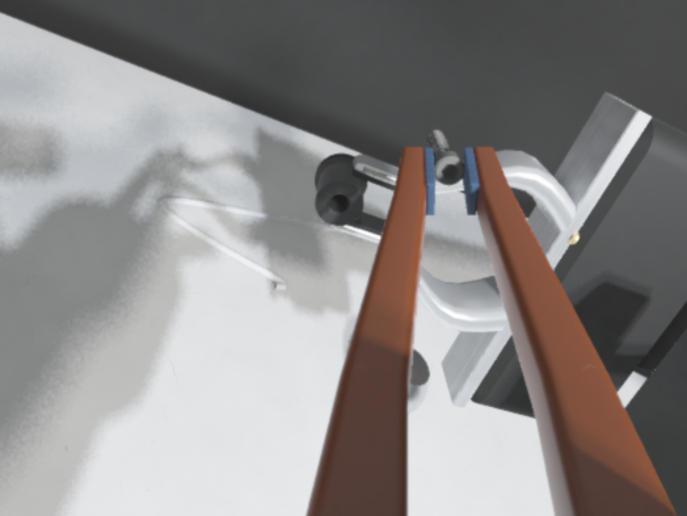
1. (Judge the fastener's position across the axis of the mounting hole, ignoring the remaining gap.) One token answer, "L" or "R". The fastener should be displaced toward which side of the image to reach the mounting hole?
L
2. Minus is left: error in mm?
31.0 mm
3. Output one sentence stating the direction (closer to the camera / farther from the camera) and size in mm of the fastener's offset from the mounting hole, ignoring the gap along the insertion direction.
The fastener is 18.6 mm closer to the camera.
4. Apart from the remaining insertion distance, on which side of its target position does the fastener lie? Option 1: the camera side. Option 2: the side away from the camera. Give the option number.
1
